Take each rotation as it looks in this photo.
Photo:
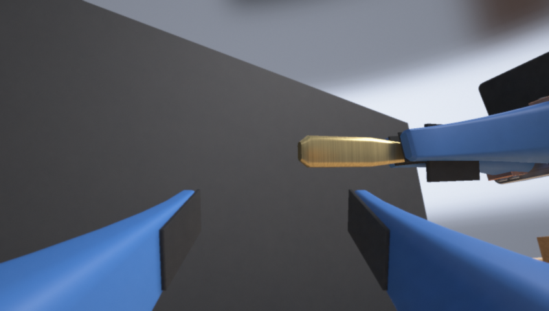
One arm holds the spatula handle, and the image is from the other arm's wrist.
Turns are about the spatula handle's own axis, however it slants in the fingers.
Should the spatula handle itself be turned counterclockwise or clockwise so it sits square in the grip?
Counterclockwise
